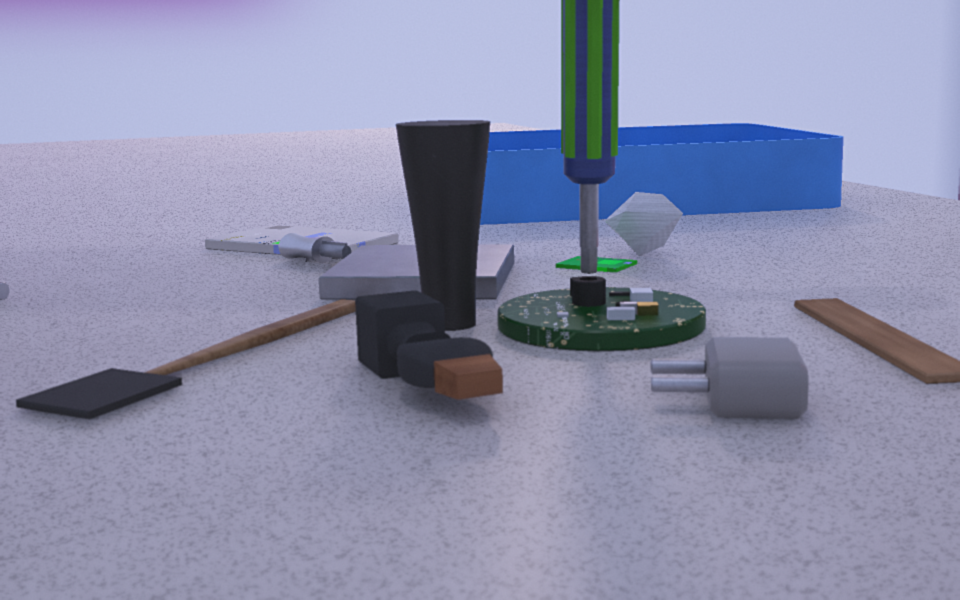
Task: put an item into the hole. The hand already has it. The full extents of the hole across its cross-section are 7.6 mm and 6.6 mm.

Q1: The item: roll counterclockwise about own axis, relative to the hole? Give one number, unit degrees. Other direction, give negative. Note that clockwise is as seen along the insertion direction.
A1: 0
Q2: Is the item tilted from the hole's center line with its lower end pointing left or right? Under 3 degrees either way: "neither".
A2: neither
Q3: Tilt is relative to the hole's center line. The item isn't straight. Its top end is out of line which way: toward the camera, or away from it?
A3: toward
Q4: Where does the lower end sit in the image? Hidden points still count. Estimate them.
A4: [588, 271]
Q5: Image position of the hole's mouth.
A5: [588, 278]
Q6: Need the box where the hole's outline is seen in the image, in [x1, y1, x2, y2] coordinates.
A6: [579, 277, 597, 280]
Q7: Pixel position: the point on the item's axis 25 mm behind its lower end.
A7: [589, 206]
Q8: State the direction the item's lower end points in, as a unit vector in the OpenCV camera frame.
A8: [0.02, 0.96, 0.29]
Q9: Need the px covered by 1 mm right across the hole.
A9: 2.7
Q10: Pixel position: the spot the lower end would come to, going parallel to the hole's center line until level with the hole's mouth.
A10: [588, 279]
